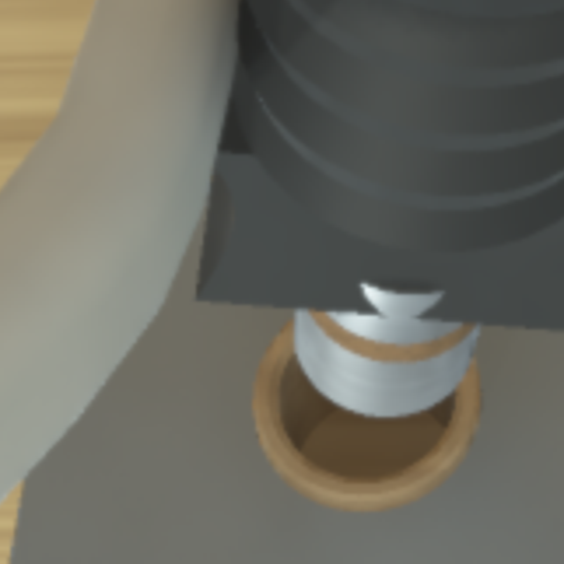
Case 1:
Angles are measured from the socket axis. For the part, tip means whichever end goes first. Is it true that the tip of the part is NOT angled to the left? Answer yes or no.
no

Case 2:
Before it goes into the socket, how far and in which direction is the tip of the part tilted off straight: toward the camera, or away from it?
2° toward the camera

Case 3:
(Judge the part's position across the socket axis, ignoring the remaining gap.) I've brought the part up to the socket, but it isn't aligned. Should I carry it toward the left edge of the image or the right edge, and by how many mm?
The left edge, 1.4 mm

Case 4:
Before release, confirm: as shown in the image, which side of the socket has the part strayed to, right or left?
Right

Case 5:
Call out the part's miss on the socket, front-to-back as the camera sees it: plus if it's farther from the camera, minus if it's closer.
-1.3 mm
